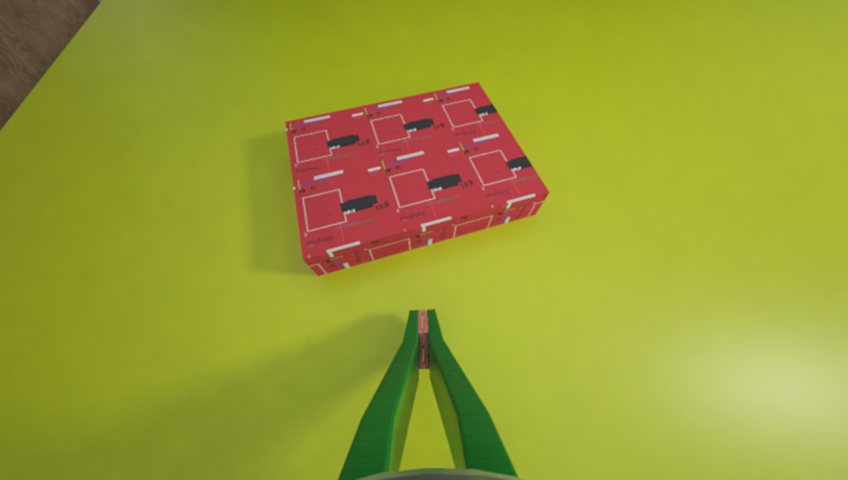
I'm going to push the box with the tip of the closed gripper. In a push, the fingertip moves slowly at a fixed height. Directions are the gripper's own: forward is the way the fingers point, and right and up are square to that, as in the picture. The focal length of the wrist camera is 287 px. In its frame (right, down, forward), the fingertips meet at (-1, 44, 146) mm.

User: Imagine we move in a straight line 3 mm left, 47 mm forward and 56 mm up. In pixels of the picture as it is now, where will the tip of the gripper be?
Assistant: (414, 207)

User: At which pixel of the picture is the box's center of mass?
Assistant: (408, 167)

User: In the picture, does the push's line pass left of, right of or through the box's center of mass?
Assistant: Through it

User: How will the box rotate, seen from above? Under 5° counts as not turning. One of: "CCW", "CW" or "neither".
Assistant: neither
